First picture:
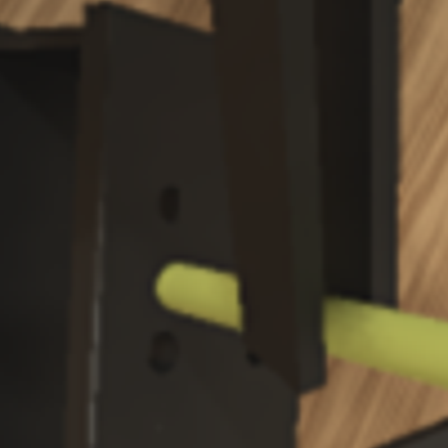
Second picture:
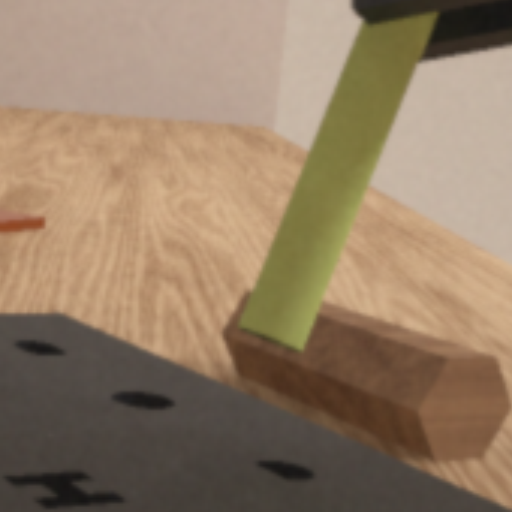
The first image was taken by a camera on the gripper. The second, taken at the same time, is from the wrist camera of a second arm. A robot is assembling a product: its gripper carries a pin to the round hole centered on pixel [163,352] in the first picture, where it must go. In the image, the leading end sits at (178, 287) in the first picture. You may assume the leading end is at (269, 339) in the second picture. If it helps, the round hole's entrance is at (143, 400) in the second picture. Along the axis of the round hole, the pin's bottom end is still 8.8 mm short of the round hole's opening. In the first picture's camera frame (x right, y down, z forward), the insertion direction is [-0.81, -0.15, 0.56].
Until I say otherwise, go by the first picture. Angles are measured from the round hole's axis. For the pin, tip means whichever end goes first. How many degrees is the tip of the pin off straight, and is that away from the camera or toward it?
22°, away from the camera
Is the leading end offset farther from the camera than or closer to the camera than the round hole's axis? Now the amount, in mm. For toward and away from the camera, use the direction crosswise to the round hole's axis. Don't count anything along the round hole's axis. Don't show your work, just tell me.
closer, 7.6 mm
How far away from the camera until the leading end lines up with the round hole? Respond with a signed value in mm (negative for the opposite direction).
+7.6
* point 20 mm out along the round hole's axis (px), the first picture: (264, 367)
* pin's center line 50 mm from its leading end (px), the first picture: (370, 335)
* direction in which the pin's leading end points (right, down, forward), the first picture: [-0.54, -0.22, 0.81]
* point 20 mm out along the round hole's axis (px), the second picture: (162, 209)
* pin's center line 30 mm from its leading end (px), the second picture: (383, 58)
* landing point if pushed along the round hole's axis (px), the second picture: (259, 426)
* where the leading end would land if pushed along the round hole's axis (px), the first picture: (134, 282)
